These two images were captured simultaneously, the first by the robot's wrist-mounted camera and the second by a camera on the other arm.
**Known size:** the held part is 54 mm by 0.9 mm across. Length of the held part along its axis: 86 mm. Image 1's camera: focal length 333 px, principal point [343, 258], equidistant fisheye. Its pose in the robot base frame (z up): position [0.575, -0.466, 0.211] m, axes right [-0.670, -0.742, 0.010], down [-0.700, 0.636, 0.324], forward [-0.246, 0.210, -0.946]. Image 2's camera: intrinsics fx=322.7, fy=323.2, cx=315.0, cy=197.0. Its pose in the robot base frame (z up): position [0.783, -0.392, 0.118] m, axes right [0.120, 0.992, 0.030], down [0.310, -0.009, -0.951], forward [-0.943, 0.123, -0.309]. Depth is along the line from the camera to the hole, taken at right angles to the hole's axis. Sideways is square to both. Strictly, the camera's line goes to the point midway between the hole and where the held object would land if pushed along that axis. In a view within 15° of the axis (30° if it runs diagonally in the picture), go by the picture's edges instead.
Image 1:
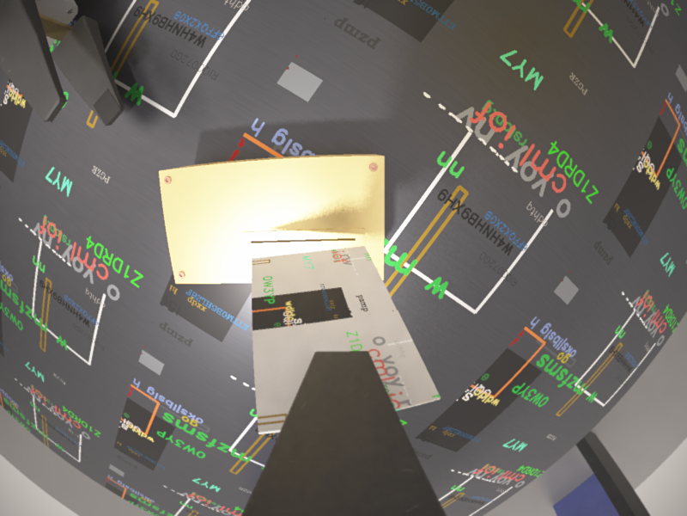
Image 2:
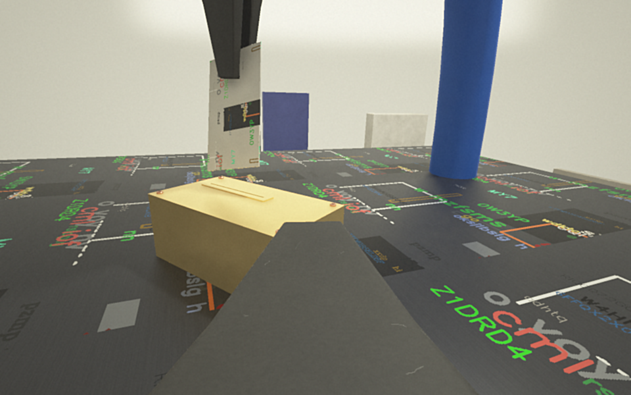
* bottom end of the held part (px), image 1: [309, 252]
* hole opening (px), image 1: [301, 240]
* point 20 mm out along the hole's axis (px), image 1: [297, 252]
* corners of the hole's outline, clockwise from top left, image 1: [252, 240], [353, 238], [353, 240], [252, 243]
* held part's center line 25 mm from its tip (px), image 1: [317, 285]
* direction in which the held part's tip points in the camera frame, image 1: [-0.22, -0.56, 0.80]
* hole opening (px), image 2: [235, 190]
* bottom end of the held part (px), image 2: [231, 168]
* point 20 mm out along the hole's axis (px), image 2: [234, 162]
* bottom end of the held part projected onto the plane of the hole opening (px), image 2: [232, 188]
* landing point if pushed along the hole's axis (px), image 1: [311, 243]
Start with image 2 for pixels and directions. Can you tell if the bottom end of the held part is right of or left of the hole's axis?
left
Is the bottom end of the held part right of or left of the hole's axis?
left
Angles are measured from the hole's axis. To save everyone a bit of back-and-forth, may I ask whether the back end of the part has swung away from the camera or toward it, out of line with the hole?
Away
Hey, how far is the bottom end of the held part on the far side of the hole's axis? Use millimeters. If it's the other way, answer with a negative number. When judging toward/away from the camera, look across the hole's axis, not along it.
4.7
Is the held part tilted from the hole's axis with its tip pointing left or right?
left
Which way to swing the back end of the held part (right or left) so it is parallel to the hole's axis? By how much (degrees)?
3.9° left
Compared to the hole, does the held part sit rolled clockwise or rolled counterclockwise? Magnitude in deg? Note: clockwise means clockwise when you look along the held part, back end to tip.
0.5° clockwise
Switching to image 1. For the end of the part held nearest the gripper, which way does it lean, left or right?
right
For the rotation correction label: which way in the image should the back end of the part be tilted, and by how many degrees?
Left, 17.0°
